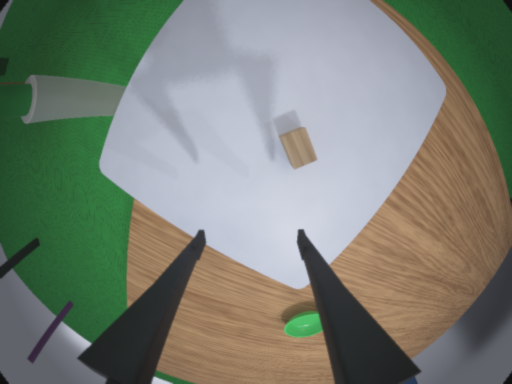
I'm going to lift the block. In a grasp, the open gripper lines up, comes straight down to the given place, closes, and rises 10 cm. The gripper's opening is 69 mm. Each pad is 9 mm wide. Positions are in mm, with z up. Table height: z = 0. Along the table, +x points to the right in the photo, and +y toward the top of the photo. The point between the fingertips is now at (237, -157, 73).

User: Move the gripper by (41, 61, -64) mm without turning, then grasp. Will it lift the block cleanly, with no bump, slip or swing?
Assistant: Yes.

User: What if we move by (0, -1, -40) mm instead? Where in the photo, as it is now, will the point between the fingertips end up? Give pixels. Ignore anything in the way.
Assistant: (252, 214)

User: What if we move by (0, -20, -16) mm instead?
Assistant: (251, 247)

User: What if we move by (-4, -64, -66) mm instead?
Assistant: (250, 252)

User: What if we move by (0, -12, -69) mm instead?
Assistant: (253, 211)

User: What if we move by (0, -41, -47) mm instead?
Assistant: (253, 245)

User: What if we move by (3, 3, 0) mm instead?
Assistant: (254, 234)

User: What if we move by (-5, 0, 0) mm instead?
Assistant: (243, 236)
